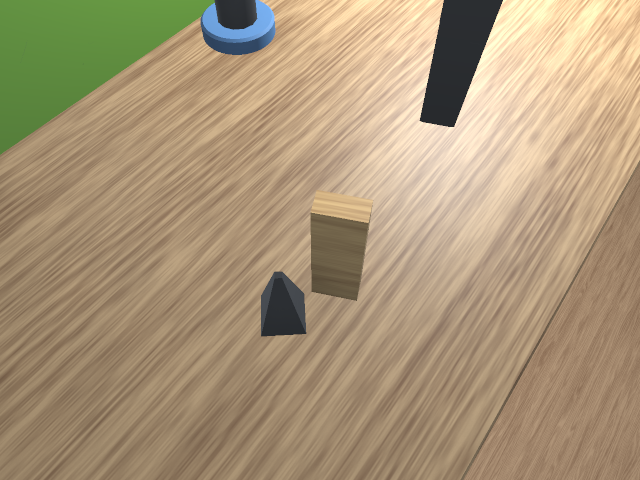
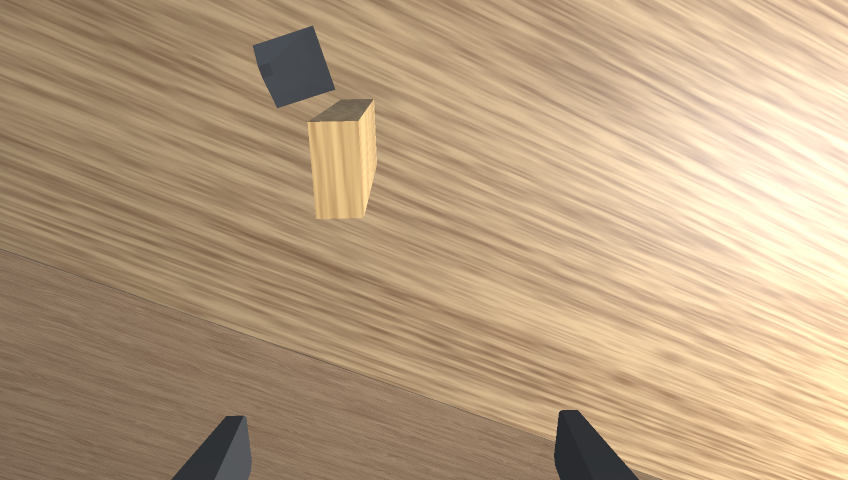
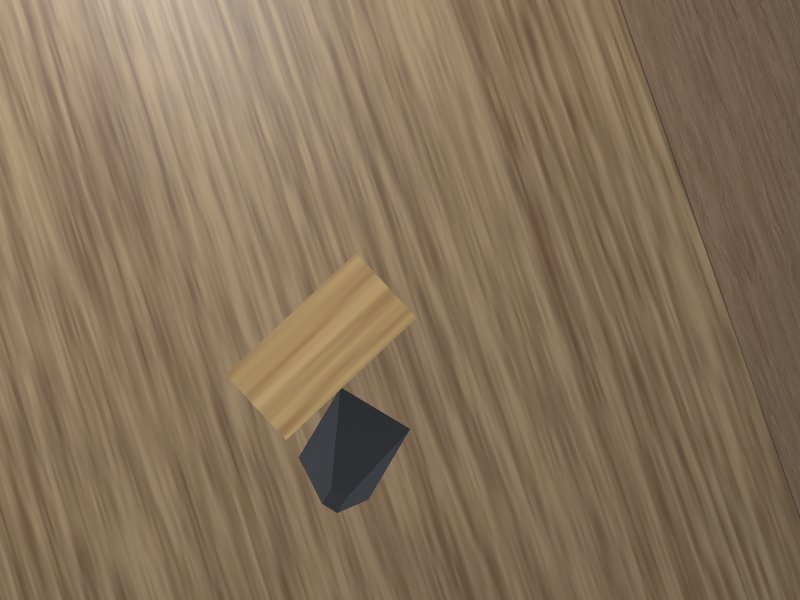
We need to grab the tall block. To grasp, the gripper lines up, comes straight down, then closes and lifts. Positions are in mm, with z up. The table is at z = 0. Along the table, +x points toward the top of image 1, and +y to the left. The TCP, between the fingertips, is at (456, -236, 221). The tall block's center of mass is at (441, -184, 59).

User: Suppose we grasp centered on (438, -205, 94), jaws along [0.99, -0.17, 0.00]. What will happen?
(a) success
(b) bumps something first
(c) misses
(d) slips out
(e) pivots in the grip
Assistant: a
